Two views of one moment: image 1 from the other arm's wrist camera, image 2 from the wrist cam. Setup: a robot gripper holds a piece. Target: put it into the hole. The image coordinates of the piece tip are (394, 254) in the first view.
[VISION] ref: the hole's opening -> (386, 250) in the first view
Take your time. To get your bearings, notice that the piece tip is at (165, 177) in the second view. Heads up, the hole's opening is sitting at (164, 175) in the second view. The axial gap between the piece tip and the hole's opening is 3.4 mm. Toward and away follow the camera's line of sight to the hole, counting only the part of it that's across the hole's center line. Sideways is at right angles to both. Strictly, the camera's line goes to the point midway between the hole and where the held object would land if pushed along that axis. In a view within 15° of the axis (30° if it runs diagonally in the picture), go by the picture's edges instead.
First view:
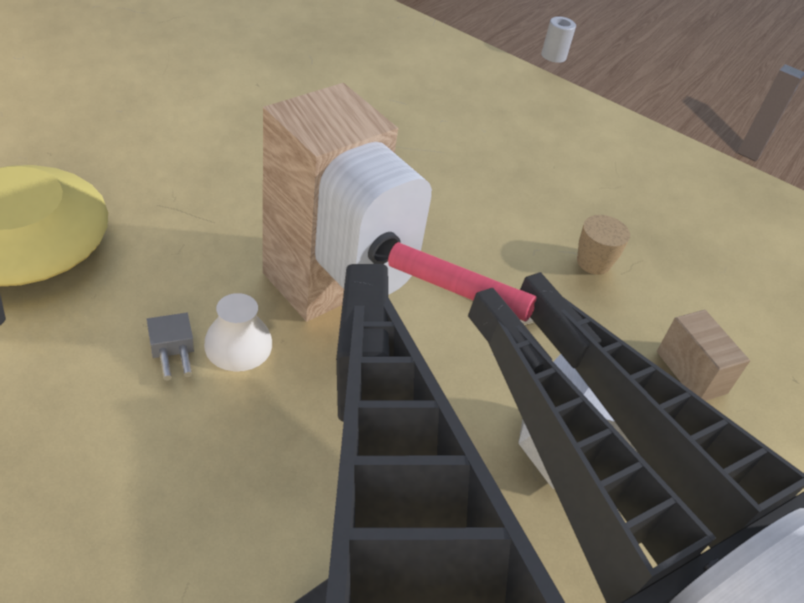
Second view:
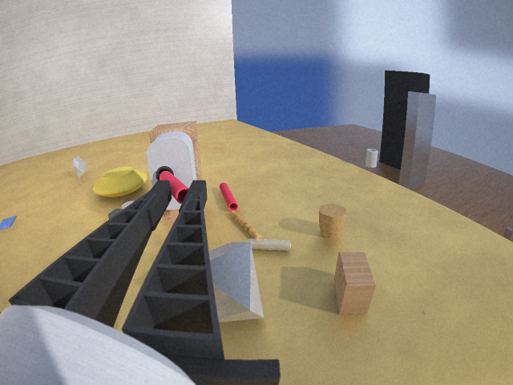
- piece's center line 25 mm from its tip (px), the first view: (452, 277)
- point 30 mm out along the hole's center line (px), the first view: (436, 298)
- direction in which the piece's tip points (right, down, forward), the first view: [-0.86, -0.37, 0.35]
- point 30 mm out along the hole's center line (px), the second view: (157, 190)
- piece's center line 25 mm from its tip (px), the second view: (172, 184)
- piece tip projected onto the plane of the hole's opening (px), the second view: (166, 175)
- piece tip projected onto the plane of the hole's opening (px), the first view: (389, 249)
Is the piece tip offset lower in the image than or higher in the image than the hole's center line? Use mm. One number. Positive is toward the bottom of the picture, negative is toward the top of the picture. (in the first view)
-1.1
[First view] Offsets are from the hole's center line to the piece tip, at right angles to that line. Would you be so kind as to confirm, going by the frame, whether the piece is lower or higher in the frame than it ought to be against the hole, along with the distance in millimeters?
Higher, 1.1 mm
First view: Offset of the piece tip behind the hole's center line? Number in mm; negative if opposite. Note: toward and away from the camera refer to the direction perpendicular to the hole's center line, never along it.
1.1
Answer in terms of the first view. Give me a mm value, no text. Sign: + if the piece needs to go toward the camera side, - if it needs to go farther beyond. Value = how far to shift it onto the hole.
1.1
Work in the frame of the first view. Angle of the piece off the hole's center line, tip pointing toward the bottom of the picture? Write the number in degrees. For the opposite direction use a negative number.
20
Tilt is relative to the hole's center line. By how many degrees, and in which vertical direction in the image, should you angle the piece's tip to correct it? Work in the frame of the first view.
20° up
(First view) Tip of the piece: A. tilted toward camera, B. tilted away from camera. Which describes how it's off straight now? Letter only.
A
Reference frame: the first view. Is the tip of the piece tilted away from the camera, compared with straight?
No
